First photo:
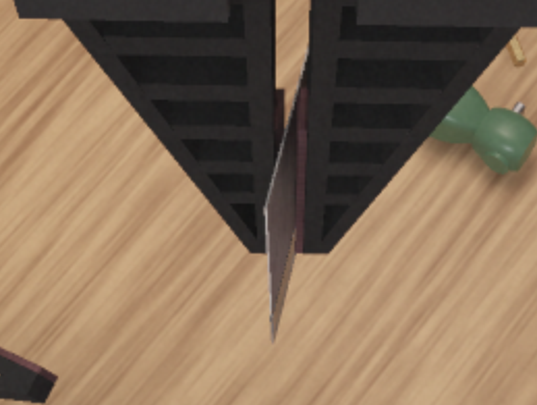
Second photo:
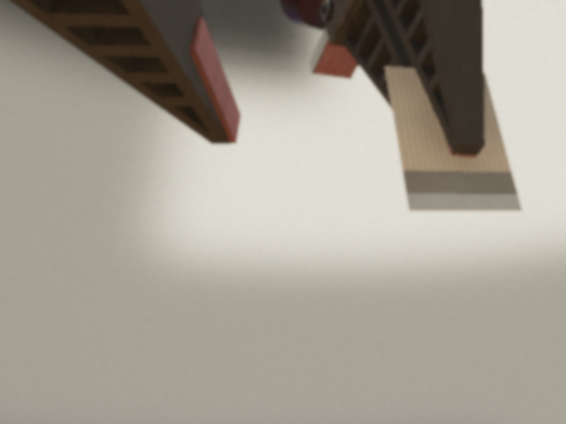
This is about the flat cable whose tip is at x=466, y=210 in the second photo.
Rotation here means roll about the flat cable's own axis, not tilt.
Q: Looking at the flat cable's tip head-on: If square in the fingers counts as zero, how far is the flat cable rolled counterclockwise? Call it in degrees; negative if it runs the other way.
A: 12
